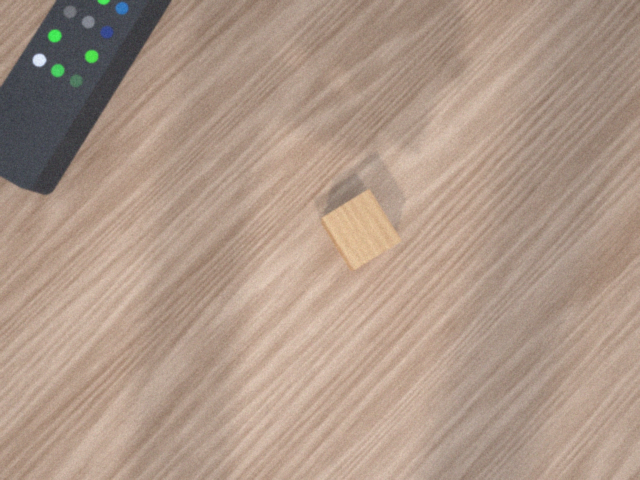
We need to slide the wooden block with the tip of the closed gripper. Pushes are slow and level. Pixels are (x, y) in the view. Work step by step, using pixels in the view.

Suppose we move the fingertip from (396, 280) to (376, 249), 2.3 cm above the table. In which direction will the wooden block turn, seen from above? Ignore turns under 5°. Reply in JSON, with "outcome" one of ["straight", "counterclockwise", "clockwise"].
Center of mass: (359, 231)
Looking along the push, its line passes 0.2 cm right of the center of mass.
That leaves almost no lever to turn it.
Answer: {"outcome": "straight"}
